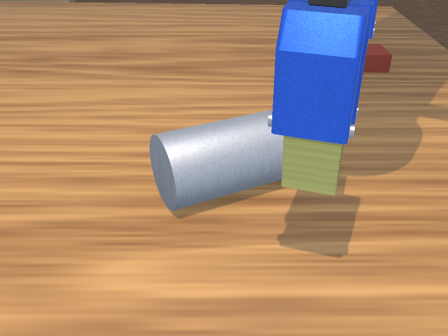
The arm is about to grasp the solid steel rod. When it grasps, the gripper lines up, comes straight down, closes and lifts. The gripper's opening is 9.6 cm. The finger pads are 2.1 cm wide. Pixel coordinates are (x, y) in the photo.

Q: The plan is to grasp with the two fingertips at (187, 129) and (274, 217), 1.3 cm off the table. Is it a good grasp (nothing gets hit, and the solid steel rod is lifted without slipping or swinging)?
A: Yes
